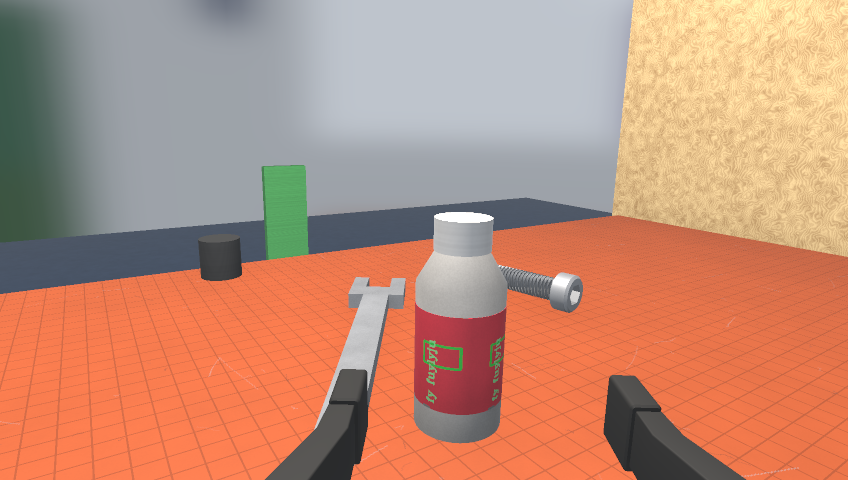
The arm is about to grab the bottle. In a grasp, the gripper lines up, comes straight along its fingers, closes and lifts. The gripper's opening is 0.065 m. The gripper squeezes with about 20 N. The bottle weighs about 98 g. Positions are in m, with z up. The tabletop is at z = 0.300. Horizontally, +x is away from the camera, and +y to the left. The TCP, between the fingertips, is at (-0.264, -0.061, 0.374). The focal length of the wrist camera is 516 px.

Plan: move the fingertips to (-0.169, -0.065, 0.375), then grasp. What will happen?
A finger catches its edge, and pushes it aside.

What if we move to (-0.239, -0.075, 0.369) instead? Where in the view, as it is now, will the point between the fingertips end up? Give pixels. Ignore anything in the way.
(517, 377)

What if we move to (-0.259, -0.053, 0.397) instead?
(458, 317)
